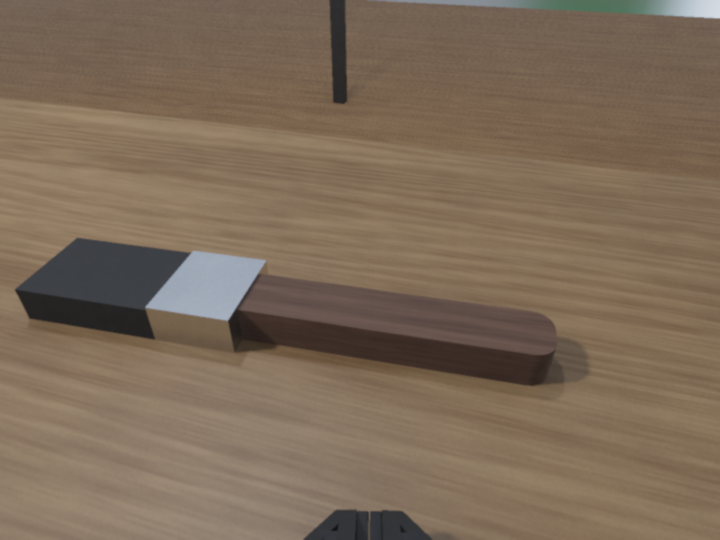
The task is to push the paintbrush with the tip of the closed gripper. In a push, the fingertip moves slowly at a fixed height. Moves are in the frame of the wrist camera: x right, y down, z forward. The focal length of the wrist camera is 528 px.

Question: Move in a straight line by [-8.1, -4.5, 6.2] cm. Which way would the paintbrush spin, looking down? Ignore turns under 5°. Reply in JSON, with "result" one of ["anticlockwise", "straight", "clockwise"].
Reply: {"result": "clockwise"}

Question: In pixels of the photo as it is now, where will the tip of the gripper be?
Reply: [111, 291]

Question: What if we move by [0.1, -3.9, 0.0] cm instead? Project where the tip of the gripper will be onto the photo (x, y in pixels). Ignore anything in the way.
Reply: [376, 334]

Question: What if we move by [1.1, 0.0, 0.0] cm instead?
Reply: [422, 524]

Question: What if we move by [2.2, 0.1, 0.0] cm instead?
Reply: [477, 531]

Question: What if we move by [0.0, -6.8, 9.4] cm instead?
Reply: [364, 227]
